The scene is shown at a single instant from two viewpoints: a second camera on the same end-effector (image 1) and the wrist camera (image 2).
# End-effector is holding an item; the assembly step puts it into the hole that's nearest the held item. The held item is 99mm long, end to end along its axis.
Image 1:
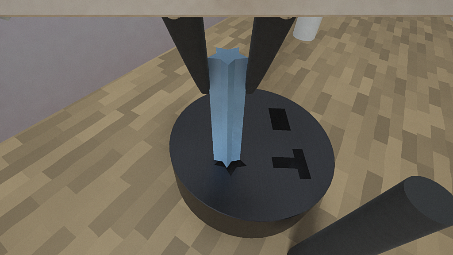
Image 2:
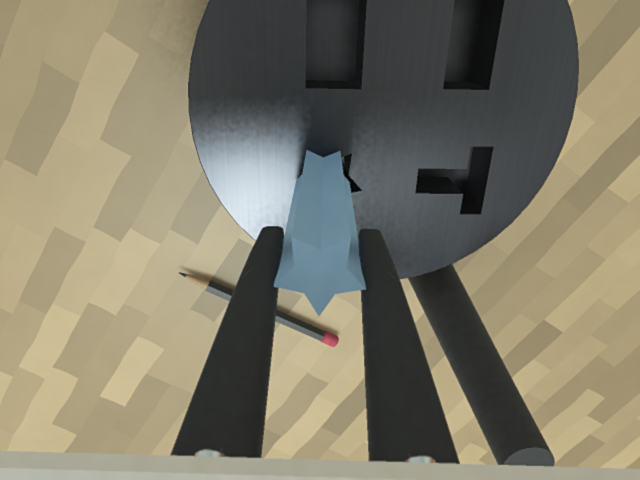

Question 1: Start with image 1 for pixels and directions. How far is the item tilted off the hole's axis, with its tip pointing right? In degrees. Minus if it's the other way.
+4

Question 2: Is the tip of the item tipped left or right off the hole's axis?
Right

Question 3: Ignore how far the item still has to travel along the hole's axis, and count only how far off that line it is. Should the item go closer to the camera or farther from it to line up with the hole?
Closer

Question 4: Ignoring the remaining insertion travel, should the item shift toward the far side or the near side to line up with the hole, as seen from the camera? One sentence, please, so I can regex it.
It should shift toward the near side.

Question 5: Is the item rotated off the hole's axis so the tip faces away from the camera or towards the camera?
Towards

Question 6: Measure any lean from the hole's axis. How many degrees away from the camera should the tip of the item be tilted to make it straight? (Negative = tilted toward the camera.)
3°

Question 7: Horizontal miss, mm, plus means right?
-3.9 mm
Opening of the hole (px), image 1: (230, 160)
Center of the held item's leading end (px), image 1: (226, 156)
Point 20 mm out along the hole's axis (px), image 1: (232, 148)
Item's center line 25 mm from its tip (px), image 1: (227, 138)
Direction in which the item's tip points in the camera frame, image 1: [0.00, 0.70, 0.71]
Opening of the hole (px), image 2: (330, 180)
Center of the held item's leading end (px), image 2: (322, 172)
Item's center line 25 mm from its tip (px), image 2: (322, 189)
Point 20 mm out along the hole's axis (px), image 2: (333, 196)
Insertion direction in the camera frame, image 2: [-0.05, -0.44, 0.90]
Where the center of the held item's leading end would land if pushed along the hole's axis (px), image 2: (322, 172)
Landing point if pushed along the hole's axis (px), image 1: (226, 157)

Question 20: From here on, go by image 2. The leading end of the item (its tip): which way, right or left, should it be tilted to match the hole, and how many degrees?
Left, 3°

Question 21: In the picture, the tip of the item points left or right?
right
